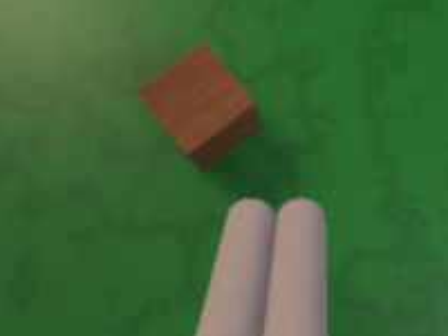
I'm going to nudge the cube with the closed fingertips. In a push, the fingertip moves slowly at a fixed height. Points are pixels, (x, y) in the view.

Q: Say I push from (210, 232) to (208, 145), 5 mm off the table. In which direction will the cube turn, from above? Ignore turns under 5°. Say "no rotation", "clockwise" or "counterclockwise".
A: clockwise
